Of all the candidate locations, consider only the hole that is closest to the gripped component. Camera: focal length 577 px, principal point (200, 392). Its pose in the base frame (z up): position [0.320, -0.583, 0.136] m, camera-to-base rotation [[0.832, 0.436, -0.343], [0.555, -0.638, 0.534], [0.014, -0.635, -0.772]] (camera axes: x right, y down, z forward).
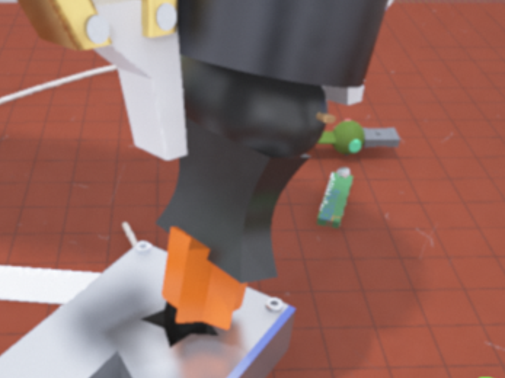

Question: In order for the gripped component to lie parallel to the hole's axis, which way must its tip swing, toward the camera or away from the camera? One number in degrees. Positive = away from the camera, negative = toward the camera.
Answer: 14

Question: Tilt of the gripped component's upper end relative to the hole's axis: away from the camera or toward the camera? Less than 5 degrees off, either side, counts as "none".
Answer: away
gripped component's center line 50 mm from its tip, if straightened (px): (204, 156)
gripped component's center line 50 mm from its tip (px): (234, 141)

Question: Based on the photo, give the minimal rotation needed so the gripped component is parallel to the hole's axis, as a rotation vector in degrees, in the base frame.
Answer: [17, 0, 0]
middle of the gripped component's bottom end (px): (201, 309)

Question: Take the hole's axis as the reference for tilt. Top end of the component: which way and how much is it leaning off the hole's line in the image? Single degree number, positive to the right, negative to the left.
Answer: 9°

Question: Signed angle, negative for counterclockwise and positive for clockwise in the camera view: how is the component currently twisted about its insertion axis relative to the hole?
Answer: 21°
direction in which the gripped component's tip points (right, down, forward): [-0.17, 0.79, 0.58]

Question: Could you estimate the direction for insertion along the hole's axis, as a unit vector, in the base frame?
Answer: [0.00, 0.00, -1.00]

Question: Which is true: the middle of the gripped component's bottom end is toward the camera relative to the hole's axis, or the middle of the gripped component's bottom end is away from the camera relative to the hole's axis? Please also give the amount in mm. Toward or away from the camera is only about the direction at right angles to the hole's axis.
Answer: toward, 1.5 mm

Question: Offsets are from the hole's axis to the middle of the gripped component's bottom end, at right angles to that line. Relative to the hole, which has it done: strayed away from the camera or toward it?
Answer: toward

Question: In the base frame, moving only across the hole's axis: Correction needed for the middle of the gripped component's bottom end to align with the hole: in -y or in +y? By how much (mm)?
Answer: -y, 2.1 mm
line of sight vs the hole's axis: 47 degrees
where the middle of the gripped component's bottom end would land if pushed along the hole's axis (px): (201, 321)
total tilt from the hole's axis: 17 degrees
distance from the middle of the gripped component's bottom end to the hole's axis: 6.1 mm
